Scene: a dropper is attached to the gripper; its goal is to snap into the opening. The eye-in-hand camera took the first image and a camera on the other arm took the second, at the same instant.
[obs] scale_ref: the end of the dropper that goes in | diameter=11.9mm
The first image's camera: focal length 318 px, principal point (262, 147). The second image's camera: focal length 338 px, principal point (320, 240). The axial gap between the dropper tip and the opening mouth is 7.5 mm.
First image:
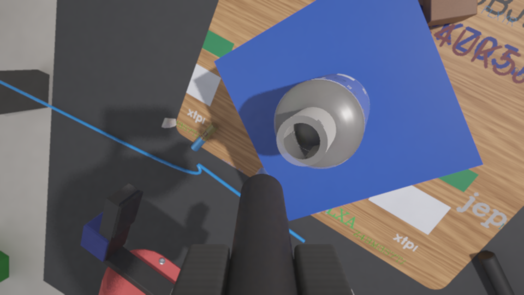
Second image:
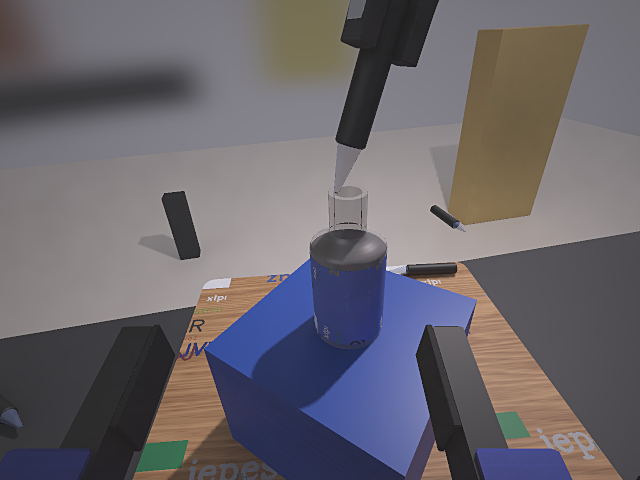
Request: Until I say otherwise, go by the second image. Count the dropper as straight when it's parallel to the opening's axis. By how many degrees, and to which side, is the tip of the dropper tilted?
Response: 17° to the left

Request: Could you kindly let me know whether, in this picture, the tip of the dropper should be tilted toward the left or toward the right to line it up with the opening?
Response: The tip should be tilted toward the right.

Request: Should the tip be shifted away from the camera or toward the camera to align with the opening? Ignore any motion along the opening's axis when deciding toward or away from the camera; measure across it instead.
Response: away

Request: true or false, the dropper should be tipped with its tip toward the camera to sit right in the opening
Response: false

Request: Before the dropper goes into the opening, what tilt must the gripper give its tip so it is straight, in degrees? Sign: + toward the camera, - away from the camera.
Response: -11°
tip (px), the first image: (261, 170)
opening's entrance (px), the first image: (301, 141)
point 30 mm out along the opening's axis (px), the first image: (280, 162)
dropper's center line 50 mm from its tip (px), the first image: (261, 232)
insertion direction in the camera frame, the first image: [0.35, -0.25, 0.90]
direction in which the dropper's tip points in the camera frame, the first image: [0.00, -0.27, 0.96]
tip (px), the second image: (336, 192)
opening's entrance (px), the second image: (347, 191)
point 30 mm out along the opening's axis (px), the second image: (347, 136)
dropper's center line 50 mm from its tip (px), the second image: (367, 85)
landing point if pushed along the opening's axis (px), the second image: (336, 206)
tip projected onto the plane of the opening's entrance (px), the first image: (267, 164)
